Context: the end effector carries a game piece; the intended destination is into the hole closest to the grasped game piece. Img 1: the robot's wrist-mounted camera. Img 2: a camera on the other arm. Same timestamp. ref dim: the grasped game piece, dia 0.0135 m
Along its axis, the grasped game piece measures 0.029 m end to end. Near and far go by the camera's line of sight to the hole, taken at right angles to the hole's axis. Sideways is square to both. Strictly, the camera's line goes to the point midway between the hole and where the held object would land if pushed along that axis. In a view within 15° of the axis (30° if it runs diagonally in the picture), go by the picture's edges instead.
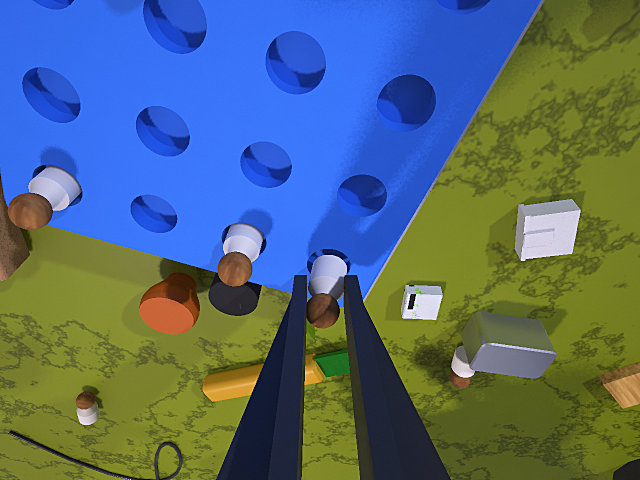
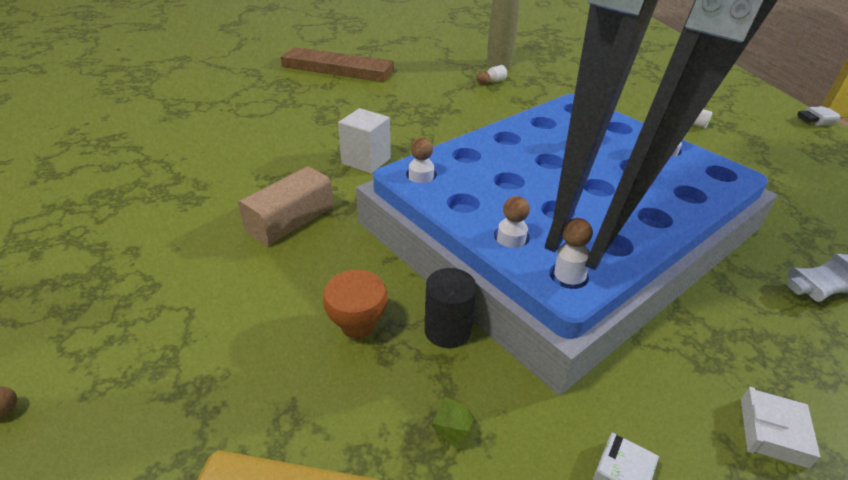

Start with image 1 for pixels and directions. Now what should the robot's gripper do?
Tilt the game piece's back end 4° right, pivoting on its leading end. Then slide it straight in.
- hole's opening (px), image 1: (328, 265)
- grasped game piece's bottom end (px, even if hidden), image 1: (329, 267)
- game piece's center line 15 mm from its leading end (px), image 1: (325, 294)
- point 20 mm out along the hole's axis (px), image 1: (326, 303)
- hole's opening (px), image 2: (568, 275)
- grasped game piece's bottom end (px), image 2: (570, 274)
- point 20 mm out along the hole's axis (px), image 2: (578, 239)
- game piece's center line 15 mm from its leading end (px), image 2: (574, 247)
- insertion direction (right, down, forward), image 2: [-0.02, 0.77, 0.64]
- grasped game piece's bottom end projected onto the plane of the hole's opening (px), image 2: (569, 275)
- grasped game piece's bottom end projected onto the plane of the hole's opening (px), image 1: (329, 266)
